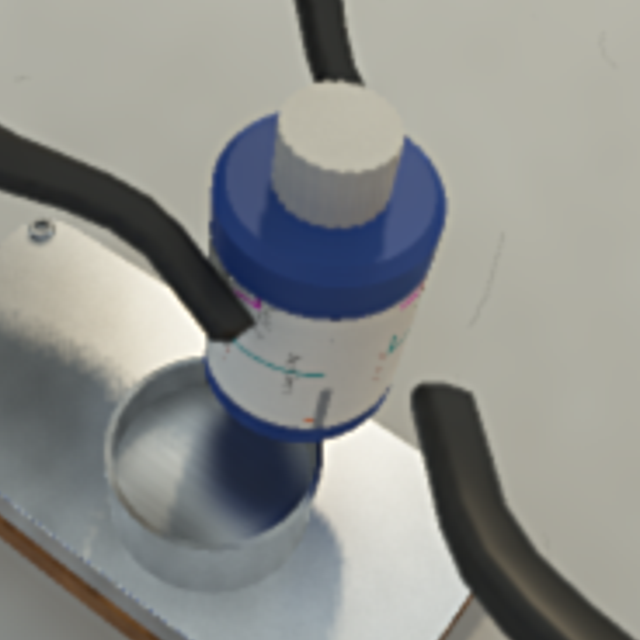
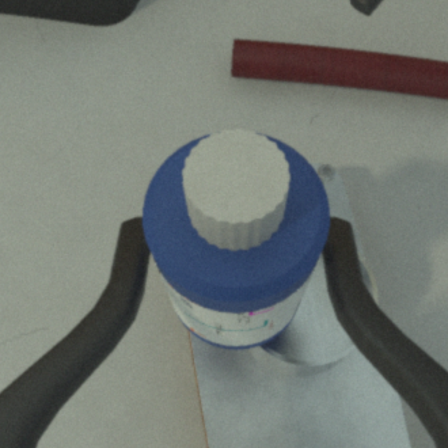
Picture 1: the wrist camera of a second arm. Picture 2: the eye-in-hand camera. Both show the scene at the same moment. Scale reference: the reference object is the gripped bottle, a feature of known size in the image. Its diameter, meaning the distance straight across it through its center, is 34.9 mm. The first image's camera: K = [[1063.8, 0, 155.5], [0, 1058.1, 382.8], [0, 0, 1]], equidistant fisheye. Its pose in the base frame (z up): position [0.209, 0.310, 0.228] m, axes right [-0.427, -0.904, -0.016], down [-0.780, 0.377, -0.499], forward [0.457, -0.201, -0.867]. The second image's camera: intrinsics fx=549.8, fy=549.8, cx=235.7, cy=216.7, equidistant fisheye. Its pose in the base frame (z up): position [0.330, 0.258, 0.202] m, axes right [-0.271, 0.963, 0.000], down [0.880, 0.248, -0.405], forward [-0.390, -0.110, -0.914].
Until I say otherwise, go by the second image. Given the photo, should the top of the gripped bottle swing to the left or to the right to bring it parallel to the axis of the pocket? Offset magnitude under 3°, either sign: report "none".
none
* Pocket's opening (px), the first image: (214, 448)
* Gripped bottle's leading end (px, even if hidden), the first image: (298, 364)
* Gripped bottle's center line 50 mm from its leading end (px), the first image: (330, 188)
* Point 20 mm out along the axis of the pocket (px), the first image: (218, 395)
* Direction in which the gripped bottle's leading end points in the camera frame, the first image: [0.02, 0.50, 0.87]
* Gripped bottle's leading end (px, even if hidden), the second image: (236, 287)
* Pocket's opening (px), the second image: (308, 295)
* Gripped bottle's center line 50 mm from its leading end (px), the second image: (236, 208)
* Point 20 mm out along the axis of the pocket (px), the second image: (318, 273)
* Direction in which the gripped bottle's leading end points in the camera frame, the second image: [0.00, 0.41, 0.91]
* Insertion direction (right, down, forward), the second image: [0.00, 0.41, 0.91]
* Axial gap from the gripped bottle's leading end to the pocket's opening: 7.9 mm
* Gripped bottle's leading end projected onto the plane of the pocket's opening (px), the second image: (236, 295)
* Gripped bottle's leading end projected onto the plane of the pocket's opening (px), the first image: (293, 385)

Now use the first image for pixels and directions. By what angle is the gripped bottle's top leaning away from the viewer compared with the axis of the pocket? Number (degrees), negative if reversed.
0
